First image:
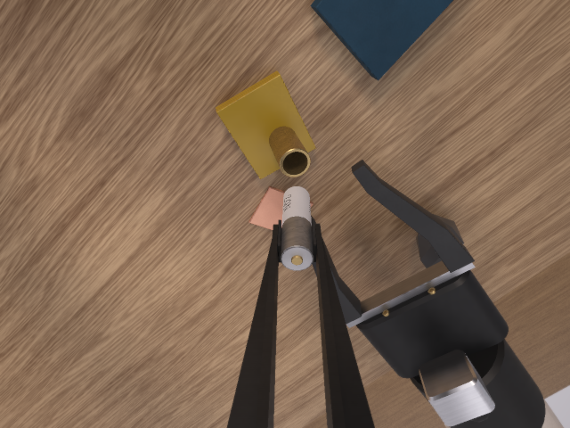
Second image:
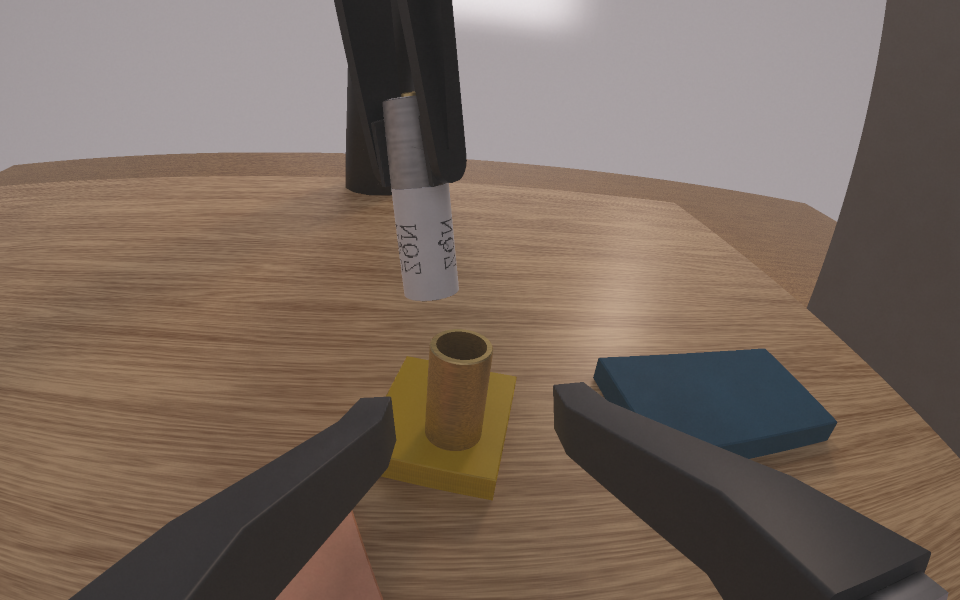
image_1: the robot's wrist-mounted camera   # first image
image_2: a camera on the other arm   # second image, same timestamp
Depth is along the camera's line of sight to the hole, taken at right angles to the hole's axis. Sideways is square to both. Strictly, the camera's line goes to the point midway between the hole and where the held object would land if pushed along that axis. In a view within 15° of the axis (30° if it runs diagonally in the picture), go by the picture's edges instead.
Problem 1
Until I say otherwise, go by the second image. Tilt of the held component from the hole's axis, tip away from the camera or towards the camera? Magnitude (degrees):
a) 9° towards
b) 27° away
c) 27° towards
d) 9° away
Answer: a

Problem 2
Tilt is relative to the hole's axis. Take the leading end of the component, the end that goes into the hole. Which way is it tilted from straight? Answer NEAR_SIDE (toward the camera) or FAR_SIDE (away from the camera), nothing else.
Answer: NEAR_SIDE

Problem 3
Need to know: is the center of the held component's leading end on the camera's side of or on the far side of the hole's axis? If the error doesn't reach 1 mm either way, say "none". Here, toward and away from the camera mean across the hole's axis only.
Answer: Camera's side

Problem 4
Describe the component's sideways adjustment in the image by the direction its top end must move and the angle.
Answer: Right, 10°

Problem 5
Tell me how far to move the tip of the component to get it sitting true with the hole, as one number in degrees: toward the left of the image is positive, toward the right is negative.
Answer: 10°

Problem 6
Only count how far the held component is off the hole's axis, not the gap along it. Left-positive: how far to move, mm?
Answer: -9.3 mm

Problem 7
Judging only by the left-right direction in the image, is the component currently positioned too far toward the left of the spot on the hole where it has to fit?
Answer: Yes
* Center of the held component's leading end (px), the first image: [296, 197]
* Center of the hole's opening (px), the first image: [295, 163]
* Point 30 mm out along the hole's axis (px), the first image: [309, 190]
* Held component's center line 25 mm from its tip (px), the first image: [296, 224]
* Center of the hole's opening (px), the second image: [461, 345]
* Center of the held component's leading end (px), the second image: [431, 292]
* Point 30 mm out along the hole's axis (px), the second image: [471, 249]
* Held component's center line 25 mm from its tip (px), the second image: [421, 197]
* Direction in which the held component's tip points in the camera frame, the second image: [0.08, 0.94, 0.33]
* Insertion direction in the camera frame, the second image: [-0.10, 0.88, 0.47]
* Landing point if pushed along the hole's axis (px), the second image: [428, 353]
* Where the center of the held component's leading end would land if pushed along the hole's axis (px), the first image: [288, 179]

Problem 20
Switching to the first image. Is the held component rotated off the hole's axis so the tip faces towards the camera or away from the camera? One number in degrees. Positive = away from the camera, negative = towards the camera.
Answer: 7

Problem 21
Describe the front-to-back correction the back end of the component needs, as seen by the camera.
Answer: Leaning away from the camera
